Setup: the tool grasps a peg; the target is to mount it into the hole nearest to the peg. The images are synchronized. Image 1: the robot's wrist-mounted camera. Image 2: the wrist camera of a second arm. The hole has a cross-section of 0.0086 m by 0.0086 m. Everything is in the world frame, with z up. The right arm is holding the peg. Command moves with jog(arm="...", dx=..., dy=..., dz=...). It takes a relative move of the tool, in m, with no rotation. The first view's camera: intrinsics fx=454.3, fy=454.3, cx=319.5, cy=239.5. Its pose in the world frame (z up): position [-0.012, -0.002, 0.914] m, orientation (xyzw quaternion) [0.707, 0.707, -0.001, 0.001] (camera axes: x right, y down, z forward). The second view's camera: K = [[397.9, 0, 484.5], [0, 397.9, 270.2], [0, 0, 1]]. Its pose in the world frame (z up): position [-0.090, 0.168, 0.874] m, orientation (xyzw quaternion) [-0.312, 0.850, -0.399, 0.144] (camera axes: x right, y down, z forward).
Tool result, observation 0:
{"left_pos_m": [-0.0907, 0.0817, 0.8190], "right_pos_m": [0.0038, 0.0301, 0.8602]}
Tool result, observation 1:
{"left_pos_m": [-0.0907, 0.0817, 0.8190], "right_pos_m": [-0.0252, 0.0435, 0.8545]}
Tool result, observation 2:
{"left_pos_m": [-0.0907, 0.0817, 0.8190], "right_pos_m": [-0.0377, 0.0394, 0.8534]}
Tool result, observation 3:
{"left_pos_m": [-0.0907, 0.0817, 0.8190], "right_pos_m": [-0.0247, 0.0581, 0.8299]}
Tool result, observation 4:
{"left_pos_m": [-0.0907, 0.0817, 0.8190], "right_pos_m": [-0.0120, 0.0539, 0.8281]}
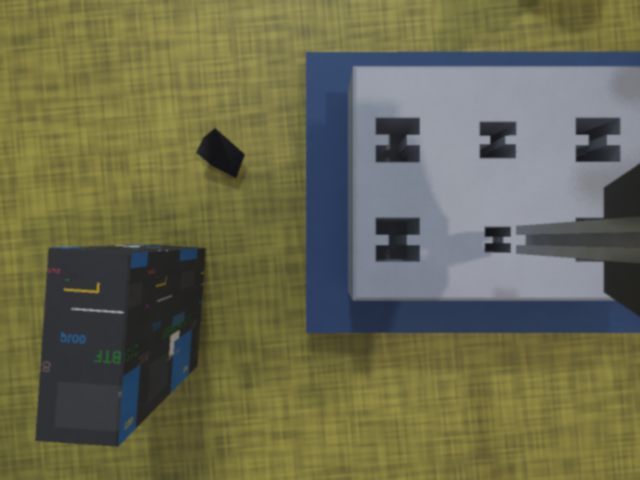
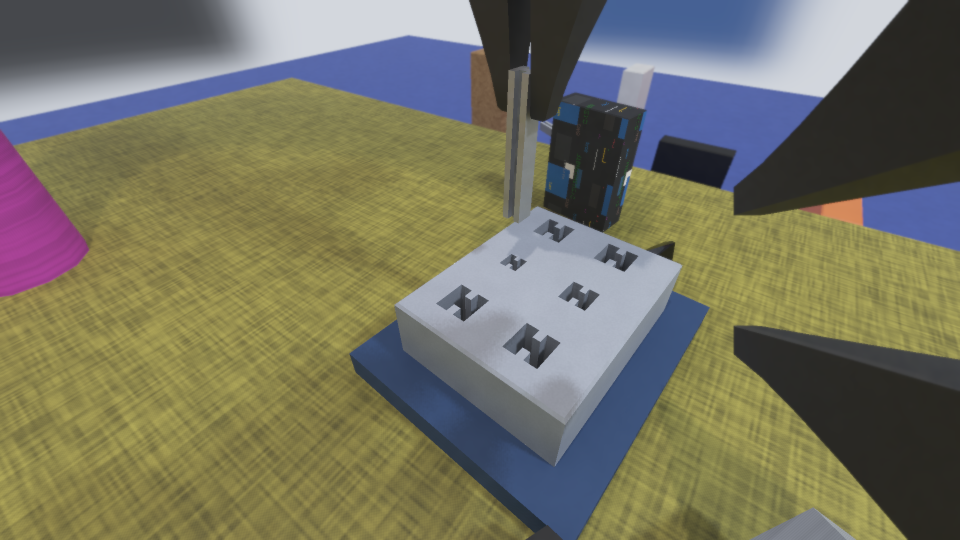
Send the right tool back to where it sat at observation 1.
jog(arm="right", dx=-0.0132, dy=-0.0104, dz=0.0264)
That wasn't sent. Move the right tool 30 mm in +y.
jog(arm="right", dx=0.0000, dy=0.0300, dz=0.0000)
